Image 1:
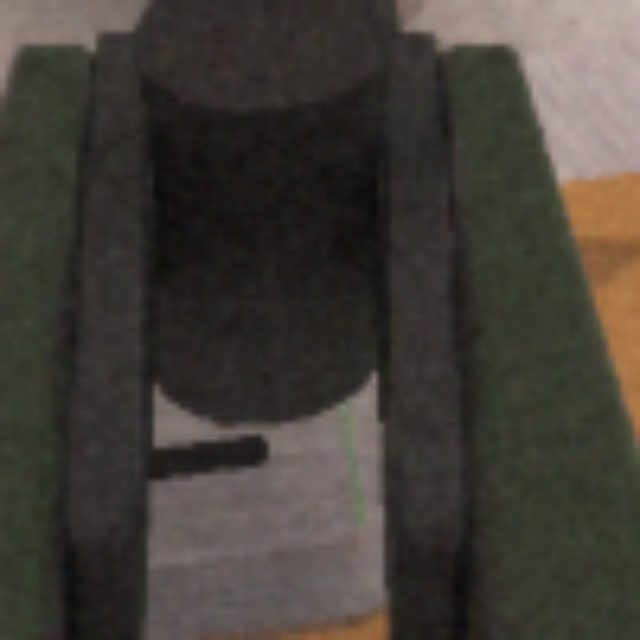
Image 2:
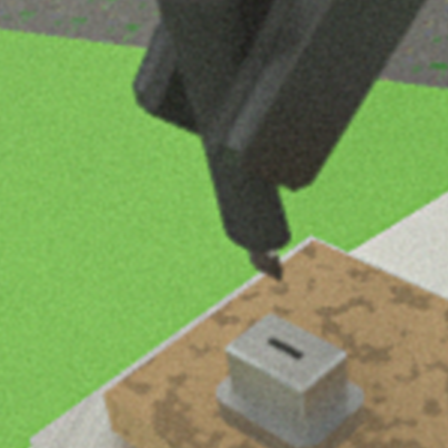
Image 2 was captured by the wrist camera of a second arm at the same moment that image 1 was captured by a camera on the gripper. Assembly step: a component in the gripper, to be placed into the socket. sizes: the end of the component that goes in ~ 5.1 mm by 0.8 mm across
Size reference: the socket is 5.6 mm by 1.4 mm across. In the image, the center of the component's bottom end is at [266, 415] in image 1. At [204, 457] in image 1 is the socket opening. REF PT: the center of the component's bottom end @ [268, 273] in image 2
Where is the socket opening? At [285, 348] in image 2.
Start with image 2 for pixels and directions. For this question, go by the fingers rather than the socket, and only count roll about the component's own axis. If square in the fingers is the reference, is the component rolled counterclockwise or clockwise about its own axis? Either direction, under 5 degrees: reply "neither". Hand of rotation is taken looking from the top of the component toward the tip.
Counterclockwise
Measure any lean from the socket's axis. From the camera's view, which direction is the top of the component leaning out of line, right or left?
Left
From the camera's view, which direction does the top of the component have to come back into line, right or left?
Right
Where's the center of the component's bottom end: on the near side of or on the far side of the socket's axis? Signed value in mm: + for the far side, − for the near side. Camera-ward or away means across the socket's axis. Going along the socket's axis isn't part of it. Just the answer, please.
2
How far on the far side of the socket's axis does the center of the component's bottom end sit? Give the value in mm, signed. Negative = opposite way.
2
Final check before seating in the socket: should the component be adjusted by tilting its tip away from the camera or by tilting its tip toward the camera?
It should be adjusted by tilting its tip 7° toward the camera.
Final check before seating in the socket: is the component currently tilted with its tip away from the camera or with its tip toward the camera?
It is tilted with its tip 7° away from the camera.
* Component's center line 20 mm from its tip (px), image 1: [266, 224]
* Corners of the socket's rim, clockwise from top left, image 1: [138, 450], [267, 433], [271, 464], [142, 481]
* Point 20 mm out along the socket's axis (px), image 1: [214, 358]
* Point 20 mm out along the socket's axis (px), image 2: [272, 211]
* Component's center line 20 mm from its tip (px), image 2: [232, 136]
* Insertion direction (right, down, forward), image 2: [0.05, 0.78, 0.62]
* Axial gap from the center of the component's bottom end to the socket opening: 10 mm
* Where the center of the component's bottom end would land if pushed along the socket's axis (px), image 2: [274, 338]
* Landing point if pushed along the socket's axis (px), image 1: [259, 463]
